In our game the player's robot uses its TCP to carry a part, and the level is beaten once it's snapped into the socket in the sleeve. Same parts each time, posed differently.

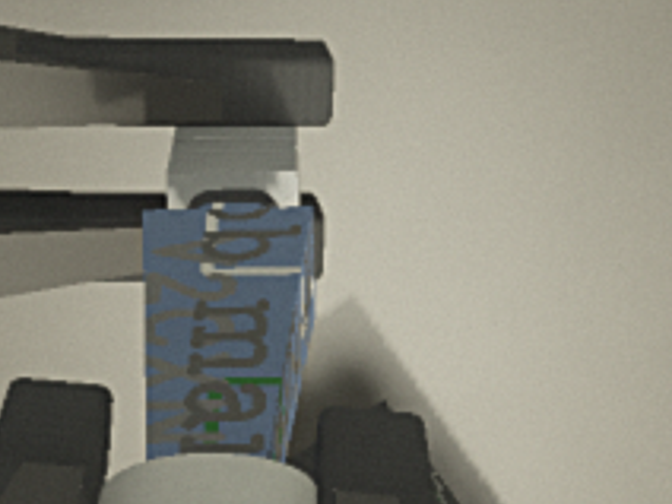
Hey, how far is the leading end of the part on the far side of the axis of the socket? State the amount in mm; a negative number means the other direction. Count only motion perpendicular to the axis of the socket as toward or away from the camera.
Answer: 0.0
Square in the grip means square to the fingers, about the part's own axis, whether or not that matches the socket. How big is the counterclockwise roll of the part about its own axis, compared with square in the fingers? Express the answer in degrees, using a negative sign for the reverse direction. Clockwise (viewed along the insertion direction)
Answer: 7
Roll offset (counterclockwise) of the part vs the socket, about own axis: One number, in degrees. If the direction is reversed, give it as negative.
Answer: 0
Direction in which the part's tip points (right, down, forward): [0.04, -0.28, 0.96]

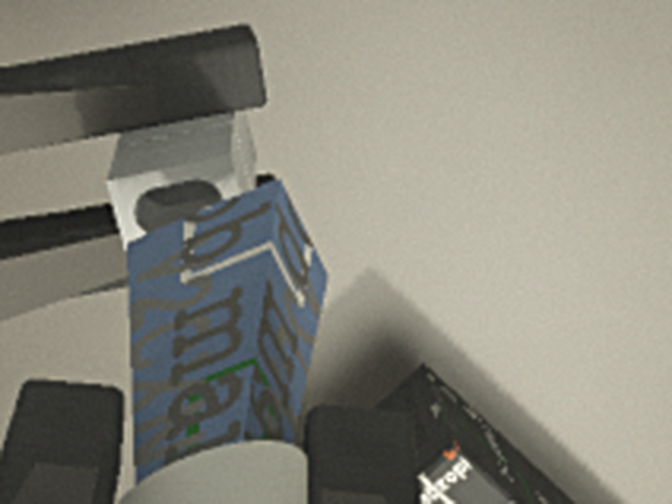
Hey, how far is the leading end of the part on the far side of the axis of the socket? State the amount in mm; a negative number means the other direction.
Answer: -1.9
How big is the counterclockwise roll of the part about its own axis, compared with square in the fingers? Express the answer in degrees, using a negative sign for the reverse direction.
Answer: 30
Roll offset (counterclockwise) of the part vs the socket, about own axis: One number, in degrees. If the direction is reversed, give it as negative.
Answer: 12
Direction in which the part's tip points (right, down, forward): [0.04, -0.29, 0.96]
